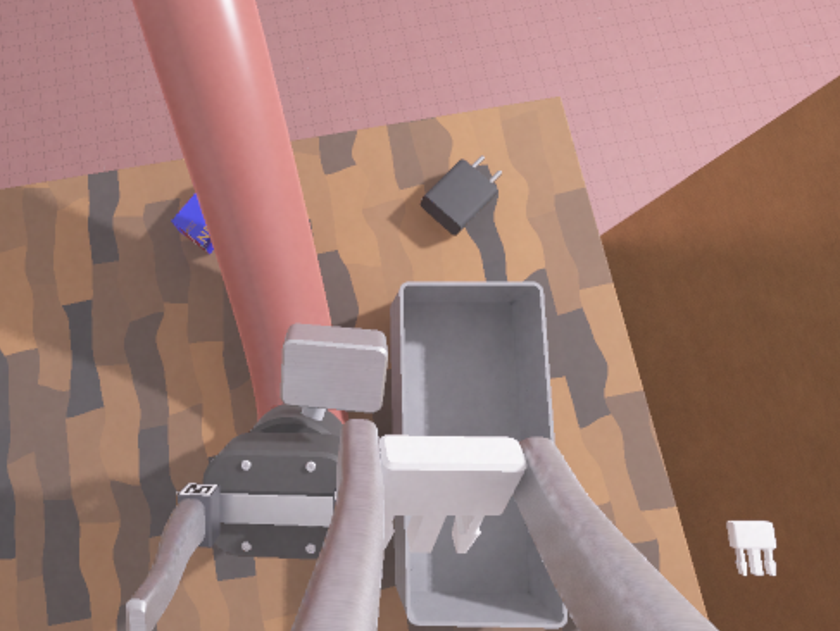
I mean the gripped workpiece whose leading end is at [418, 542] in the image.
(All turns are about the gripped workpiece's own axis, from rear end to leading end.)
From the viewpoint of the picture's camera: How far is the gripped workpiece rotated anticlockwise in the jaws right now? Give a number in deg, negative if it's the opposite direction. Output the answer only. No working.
+6

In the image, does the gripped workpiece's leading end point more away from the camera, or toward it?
Away

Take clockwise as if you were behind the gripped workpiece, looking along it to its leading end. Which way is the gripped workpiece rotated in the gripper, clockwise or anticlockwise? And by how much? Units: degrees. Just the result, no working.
Anticlockwise, 6°

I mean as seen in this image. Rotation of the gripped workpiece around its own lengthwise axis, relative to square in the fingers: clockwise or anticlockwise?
Anticlockwise

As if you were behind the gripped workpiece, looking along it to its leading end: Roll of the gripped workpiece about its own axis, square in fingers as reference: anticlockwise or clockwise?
Anticlockwise
